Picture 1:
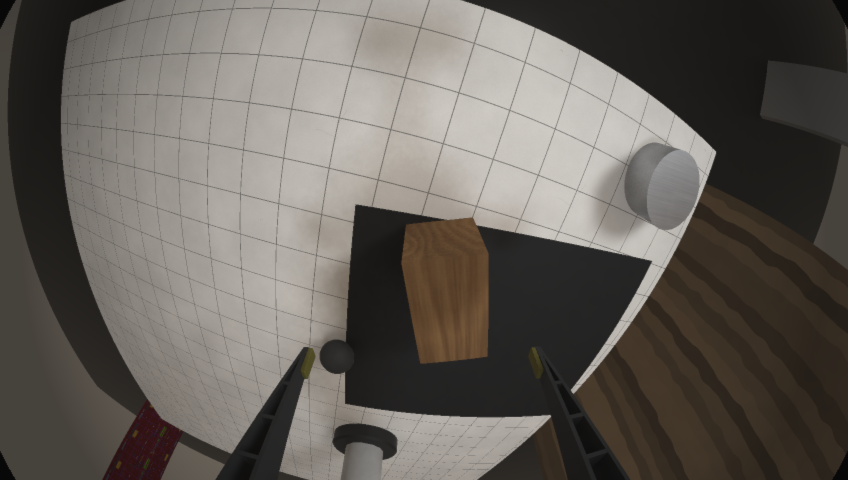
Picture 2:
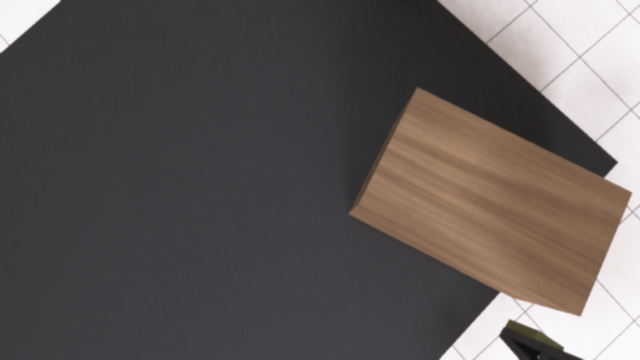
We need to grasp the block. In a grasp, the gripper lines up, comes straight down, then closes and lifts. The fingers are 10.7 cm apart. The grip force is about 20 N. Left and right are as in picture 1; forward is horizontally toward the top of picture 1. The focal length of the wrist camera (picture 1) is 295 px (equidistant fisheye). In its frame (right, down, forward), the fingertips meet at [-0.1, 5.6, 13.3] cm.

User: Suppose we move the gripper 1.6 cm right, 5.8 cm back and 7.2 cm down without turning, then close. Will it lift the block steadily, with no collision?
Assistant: No

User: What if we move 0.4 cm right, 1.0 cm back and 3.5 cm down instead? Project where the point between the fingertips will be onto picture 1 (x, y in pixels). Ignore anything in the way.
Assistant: [427, 324]

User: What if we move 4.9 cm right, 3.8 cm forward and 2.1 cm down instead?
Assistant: [523, 265]

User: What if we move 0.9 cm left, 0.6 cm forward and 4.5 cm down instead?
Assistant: [407, 291]

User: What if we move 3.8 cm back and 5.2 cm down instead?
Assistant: [422, 336]

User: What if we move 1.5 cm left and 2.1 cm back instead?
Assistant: [394, 382]

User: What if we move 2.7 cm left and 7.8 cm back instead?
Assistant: [381, 429]

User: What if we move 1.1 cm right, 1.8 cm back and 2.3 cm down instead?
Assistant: [441, 347]

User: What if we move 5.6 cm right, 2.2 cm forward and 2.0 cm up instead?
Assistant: [560, 348]
